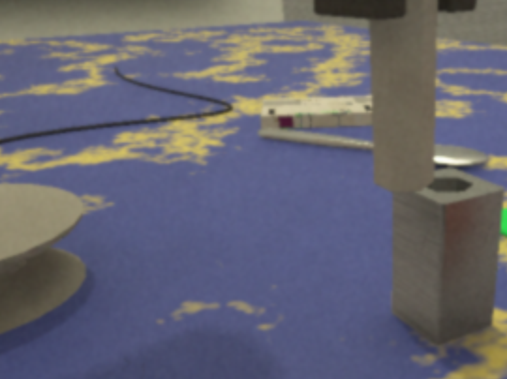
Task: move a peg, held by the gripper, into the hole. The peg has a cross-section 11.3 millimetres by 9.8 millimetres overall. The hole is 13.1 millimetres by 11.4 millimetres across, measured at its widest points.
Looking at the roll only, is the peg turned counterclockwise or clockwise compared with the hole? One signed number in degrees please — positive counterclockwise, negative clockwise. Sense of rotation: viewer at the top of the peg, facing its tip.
-1
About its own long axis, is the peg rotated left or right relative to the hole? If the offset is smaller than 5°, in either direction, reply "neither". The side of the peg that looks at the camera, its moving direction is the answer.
neither
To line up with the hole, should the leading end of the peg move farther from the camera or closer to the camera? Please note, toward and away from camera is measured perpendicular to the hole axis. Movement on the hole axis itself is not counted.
farther
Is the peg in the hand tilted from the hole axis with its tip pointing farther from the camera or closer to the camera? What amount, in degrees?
2° farther
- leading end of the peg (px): [404, 183]
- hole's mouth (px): [447, 184]
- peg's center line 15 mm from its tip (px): [403, 101]
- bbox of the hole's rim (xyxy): [421, 177, 472, 192]
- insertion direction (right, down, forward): [0.01, 0.88, 0.47]
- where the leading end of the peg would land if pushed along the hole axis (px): [403, 239]
